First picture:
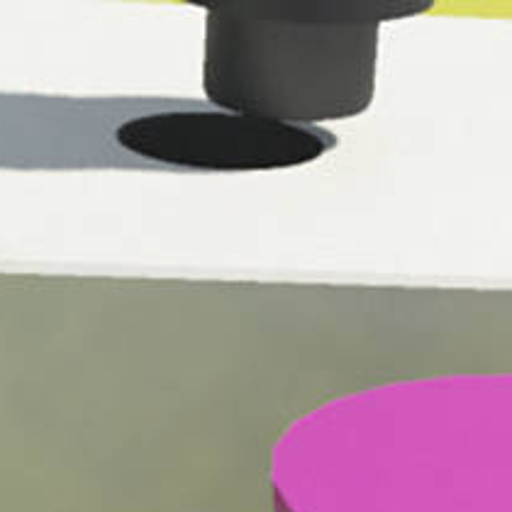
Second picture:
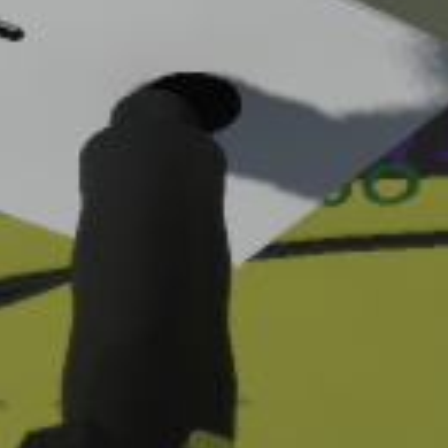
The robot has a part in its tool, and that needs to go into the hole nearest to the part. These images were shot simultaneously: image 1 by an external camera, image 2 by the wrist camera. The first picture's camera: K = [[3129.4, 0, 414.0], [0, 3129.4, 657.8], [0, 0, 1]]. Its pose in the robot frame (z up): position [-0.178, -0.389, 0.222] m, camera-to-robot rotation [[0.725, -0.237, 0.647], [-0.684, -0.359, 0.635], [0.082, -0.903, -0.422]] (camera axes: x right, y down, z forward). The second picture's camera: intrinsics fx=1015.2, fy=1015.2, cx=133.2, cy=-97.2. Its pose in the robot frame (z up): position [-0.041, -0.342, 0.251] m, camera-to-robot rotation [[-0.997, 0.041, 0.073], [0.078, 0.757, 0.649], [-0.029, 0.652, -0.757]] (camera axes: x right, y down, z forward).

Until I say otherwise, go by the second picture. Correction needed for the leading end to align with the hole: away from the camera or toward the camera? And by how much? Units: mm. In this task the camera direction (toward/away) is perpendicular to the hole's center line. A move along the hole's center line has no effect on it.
away, 1 mm

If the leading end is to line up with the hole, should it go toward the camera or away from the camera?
away

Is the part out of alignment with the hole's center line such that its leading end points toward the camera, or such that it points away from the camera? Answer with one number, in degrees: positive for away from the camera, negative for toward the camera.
0
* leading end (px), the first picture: [287, 98]
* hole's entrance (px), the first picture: [220, 140]
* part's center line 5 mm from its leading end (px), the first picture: [292, 28]
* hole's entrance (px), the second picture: [189, 105]
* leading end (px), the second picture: [153, 116]
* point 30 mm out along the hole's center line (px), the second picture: [193, 308]
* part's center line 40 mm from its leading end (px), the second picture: [148, 415]
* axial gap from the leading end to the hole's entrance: 3 mm
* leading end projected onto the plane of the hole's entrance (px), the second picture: [153, 101]
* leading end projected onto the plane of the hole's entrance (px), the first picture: [285, 135]

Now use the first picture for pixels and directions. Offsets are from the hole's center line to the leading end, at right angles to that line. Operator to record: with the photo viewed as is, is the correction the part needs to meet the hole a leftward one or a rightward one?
Leftward
